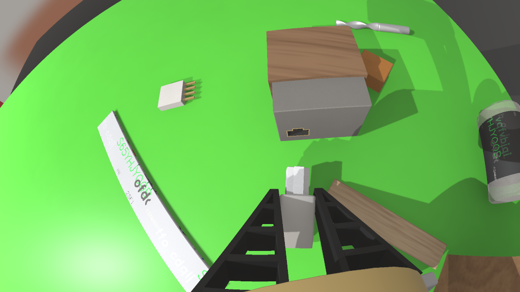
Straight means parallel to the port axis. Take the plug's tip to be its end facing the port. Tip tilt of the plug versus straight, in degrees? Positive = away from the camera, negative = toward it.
-3°

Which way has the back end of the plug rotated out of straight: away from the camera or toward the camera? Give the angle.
Away from the camera, 3°

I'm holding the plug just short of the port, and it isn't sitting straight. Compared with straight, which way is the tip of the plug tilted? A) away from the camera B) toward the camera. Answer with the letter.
B

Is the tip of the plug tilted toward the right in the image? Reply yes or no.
yes

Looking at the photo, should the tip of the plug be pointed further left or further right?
It should be pointed further left.

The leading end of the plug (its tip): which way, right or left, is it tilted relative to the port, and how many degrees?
Right, 5°

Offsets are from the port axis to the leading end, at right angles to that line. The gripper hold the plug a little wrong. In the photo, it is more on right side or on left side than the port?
Left side

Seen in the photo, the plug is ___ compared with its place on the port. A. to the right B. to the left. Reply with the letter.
B
